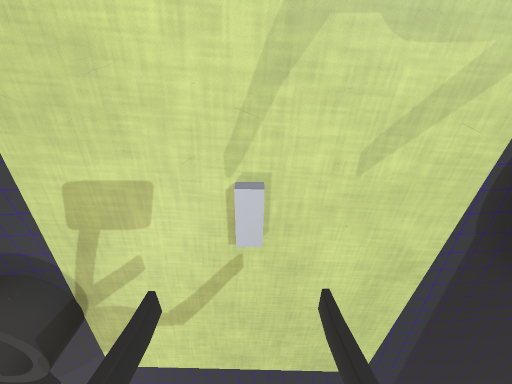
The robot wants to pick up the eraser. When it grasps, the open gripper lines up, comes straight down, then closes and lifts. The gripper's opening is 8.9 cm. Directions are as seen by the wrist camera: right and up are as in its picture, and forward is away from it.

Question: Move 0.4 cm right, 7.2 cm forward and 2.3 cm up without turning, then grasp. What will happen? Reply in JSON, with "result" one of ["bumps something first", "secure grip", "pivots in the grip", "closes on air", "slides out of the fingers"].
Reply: {"result": "secure grip"}

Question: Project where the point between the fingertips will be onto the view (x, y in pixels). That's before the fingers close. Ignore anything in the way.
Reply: (250, 234)
